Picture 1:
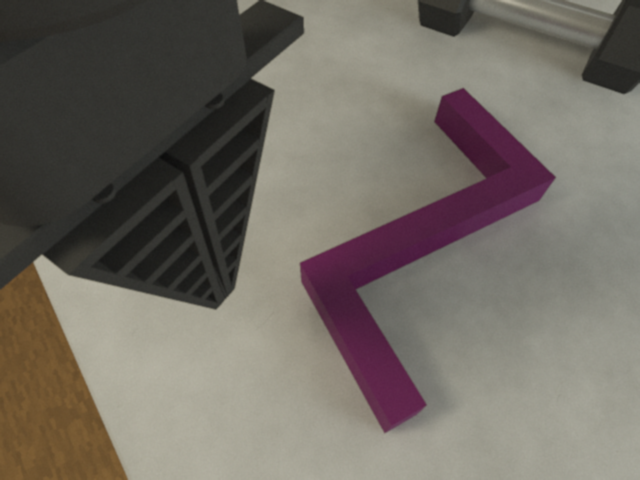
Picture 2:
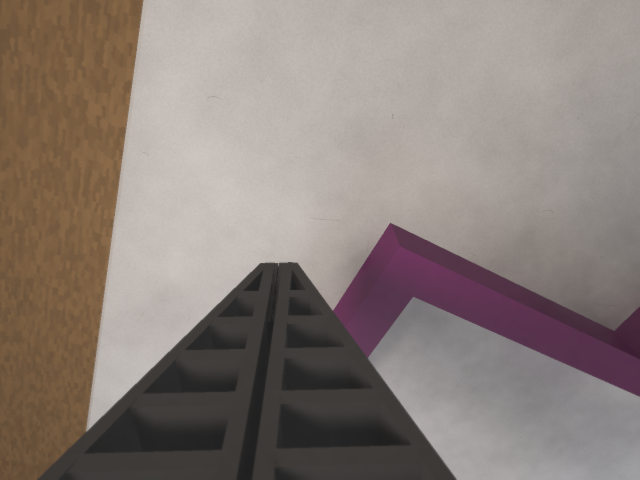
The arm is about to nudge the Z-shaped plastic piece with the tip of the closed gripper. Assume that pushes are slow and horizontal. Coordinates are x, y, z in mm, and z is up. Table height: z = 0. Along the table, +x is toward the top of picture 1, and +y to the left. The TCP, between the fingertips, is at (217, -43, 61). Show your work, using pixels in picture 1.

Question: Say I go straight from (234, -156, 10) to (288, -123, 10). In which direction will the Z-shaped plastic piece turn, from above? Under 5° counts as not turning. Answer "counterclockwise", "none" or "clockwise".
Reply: Center of mass: (431, 228)
Path: (453, 302) to (382, 217)
Looking along the push, its line passes 19 mm left of the center of mass.
Pushing on the left turns it clockwise.
Answer: clockwise
